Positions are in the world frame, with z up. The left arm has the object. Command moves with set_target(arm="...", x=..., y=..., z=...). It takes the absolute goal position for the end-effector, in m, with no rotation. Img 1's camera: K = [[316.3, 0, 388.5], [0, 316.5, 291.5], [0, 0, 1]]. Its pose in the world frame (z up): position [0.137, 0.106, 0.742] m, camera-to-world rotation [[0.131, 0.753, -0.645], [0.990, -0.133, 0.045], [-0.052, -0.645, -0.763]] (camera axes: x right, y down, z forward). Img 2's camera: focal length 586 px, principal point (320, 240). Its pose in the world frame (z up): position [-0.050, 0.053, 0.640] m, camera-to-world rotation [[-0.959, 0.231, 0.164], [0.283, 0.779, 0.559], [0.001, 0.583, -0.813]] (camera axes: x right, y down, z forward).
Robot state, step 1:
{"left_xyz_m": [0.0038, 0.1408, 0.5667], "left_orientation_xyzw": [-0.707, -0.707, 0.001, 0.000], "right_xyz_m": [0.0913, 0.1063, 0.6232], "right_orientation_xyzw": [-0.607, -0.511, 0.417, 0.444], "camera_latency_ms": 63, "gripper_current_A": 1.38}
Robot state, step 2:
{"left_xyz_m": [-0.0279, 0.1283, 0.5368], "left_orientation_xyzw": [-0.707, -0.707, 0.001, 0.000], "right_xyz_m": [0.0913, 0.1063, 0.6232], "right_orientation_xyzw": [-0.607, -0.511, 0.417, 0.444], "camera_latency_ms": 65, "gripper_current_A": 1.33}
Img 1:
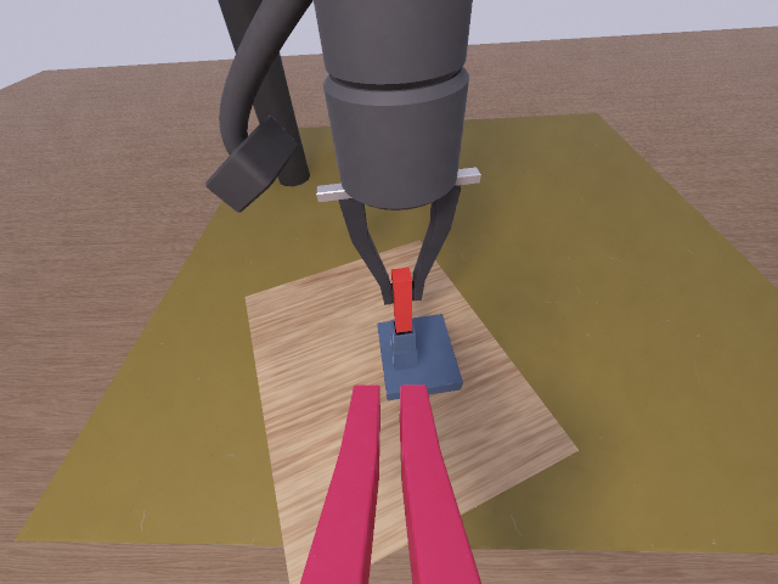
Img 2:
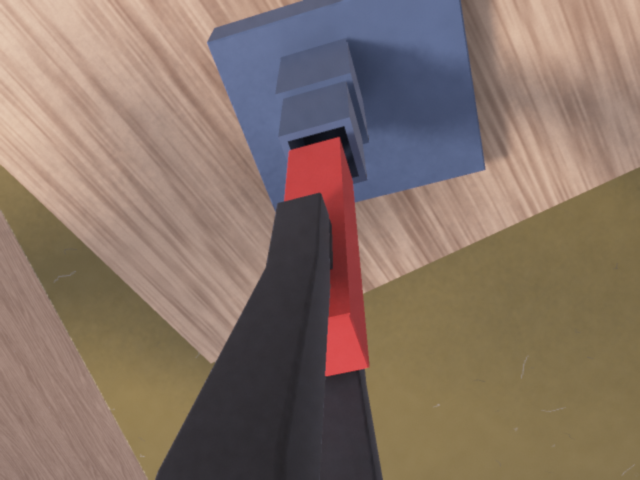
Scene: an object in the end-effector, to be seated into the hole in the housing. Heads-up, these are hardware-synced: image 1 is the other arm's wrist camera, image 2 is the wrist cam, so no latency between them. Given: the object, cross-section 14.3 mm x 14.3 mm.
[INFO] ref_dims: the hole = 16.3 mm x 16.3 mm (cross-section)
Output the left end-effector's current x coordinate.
-0.0279
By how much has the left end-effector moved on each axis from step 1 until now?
[-0.0317, -0.0125, -0.0299]
